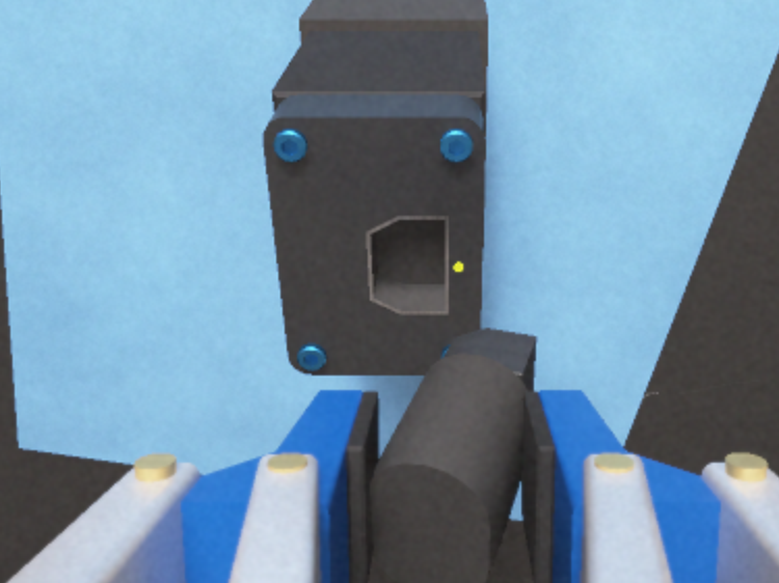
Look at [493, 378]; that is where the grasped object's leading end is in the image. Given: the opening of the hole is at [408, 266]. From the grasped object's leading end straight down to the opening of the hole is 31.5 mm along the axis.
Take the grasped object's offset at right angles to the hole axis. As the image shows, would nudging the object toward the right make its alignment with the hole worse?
Yes
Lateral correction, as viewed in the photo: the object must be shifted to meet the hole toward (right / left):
Left
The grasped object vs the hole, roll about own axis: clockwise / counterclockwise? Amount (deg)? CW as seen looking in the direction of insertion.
0 deg
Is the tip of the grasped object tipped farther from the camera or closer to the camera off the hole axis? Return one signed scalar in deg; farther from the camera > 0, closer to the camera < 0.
0
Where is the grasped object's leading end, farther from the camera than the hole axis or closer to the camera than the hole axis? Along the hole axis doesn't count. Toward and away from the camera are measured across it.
Farther
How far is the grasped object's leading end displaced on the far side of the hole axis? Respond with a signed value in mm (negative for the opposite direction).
4.9
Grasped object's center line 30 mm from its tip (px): [443, 497]
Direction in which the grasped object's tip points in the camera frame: [0.29, -0.46, 0.84]
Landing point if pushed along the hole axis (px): [486, 287]
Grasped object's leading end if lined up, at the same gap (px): [400, 355]
